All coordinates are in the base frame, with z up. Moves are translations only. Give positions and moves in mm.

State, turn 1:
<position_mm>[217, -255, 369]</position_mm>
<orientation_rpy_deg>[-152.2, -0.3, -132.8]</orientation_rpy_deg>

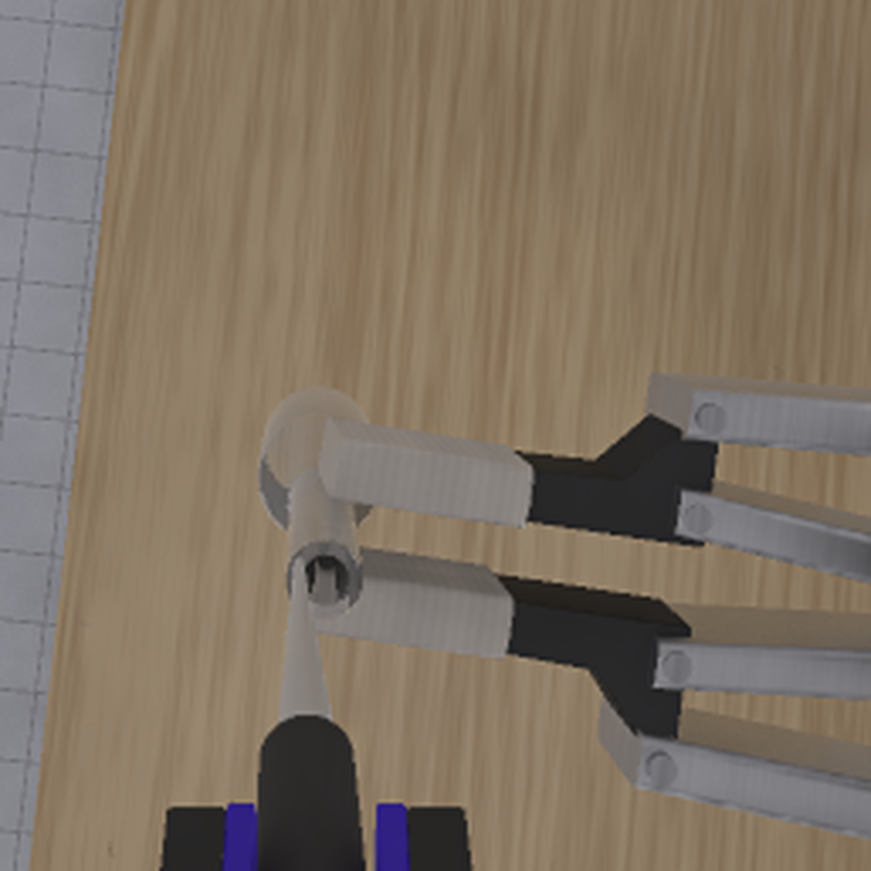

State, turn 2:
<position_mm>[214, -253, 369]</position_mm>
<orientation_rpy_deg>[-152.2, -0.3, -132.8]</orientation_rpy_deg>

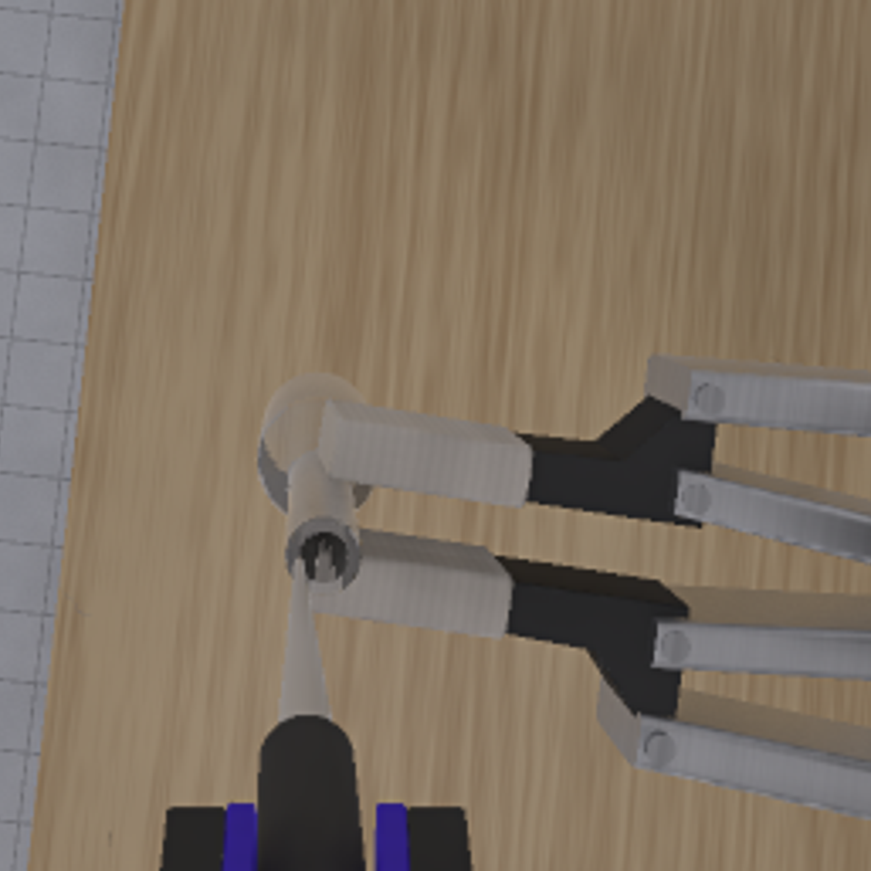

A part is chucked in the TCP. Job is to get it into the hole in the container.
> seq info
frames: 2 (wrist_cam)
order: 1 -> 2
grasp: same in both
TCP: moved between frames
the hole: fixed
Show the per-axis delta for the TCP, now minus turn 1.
[-3, 2, 0]
